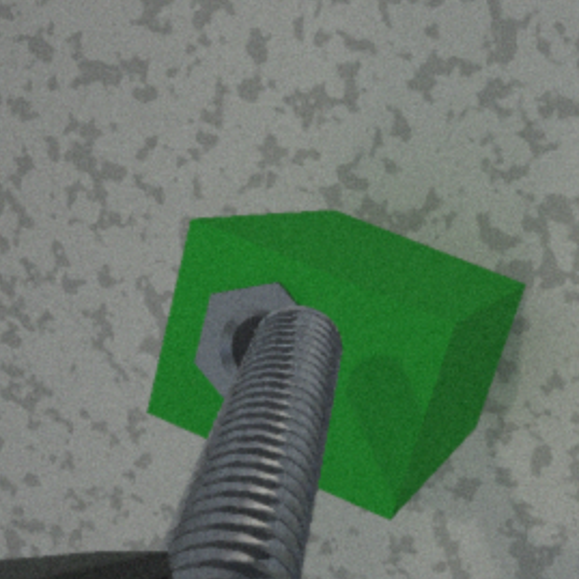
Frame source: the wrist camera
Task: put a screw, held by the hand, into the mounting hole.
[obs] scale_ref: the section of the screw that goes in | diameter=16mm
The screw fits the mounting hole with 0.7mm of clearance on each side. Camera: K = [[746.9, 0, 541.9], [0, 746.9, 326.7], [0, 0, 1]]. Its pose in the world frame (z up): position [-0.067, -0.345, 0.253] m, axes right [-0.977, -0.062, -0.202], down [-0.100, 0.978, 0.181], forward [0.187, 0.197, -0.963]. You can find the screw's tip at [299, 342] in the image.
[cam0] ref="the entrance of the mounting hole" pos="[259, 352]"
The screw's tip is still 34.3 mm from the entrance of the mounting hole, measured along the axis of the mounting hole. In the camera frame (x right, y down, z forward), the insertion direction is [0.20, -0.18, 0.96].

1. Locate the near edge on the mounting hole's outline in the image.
[289, 341]
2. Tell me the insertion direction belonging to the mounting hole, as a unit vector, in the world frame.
[0.00, 0.00, -1.00]
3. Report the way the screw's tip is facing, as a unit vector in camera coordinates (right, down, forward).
[-0.16, -0.42, 0.89]
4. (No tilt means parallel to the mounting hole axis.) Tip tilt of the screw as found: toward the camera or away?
As found, the tip is tilted 14° away from the camera.
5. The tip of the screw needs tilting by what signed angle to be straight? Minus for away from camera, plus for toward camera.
+14°
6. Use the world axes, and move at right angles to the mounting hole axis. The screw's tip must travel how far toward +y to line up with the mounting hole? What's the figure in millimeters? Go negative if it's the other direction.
+13
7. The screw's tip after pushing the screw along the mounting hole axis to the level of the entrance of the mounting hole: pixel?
[376, 312]
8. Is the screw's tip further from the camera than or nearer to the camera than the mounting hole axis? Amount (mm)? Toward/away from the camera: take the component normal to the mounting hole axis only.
32 mm nearer
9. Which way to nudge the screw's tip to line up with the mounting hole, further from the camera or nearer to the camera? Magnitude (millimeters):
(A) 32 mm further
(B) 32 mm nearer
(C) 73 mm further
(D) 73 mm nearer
A
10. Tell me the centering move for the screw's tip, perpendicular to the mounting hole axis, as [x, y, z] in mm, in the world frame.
[29.7, 12.6, 0.0]
